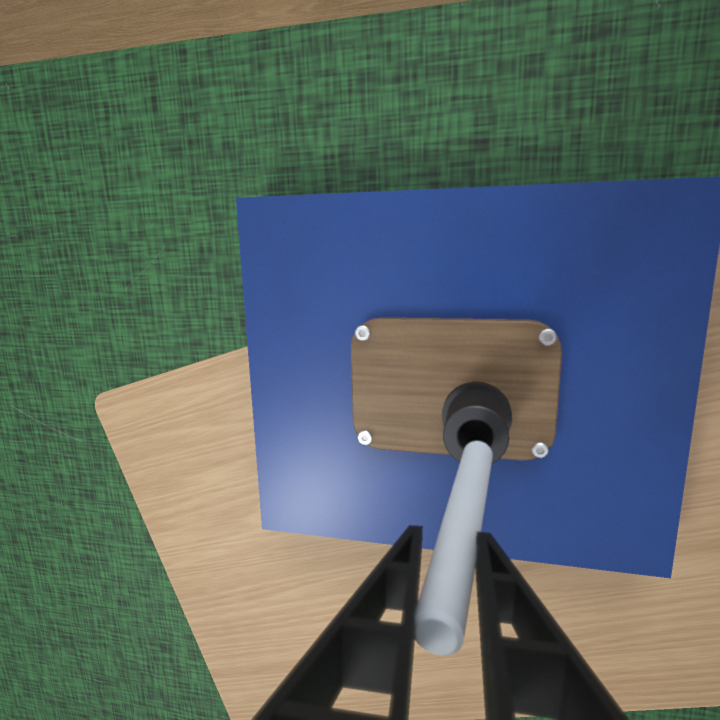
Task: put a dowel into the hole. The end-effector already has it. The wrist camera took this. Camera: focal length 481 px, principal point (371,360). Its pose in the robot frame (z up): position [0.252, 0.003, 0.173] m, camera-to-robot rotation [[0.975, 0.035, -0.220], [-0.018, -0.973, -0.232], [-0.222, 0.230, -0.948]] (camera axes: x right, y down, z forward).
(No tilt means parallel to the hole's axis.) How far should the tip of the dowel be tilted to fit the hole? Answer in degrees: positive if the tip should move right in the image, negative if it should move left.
-5°
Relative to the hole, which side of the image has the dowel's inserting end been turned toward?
Right
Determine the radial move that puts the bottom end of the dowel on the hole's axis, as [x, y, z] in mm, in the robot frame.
[-1.0, 2.7, 0.0]
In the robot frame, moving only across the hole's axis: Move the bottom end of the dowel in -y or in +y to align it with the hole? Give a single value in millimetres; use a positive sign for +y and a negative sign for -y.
2.7
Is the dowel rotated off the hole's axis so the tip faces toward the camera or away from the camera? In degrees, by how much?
0°
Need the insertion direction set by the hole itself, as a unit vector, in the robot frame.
[0.00, 0.00, -1.00]
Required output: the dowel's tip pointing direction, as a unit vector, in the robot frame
[0.08, 0.00, -1.00]
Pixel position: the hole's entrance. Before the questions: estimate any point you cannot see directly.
(475,437)
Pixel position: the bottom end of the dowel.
(478,453)
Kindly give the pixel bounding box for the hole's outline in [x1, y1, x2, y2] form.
[458, 420, 493, 453]
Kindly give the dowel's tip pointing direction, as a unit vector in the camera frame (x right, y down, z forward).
[0.30, -0.22, 0.93]
